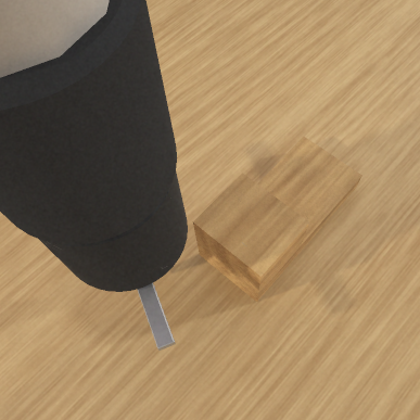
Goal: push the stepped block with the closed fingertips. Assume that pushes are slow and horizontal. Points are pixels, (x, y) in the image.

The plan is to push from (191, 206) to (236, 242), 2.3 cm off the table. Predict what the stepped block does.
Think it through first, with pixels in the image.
In the image, it goes mostly right.
The center of mass is at (269, 222).
The push's line passes below the center of mass.
Pushing right, below the center of mass, turns it counterclockwise.
Answer: It slides, and turns counterclockwise by about 20° (seen from above).
